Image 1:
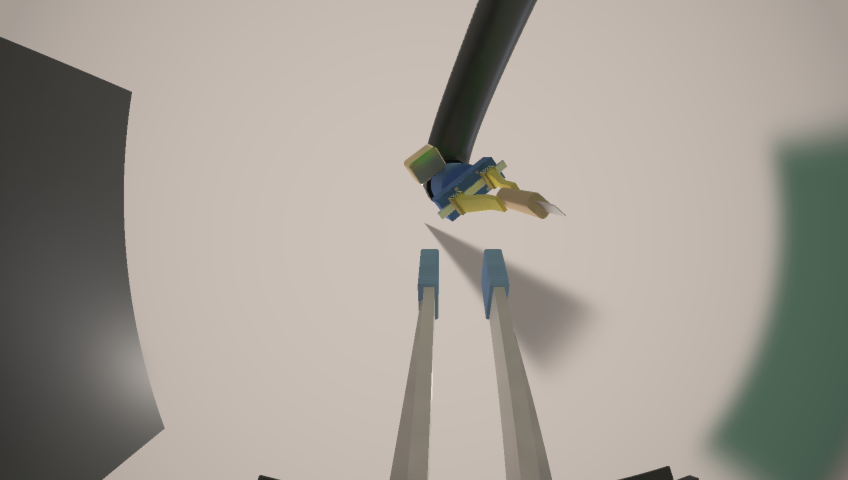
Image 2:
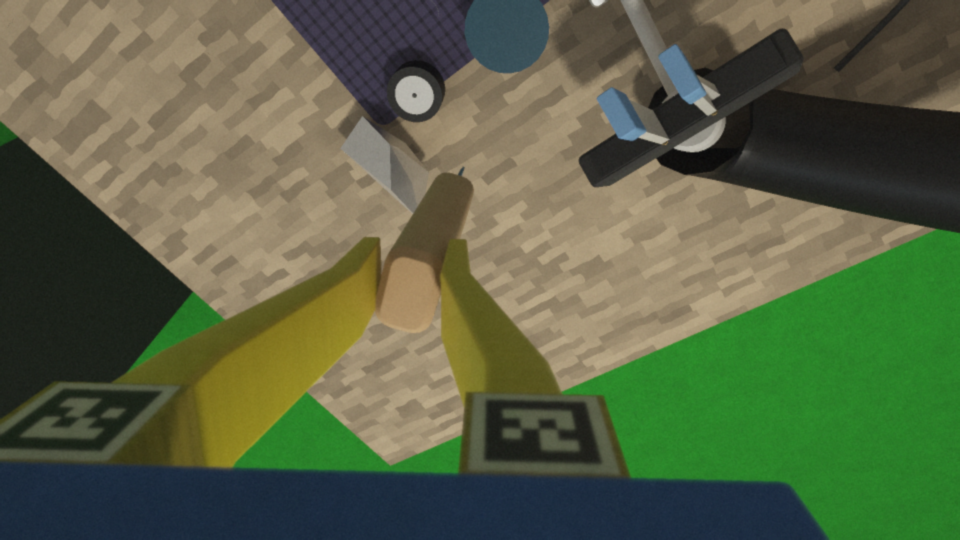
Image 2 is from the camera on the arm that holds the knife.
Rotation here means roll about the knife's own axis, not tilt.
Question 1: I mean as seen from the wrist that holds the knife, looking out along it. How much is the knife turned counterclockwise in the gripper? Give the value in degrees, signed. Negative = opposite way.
-15
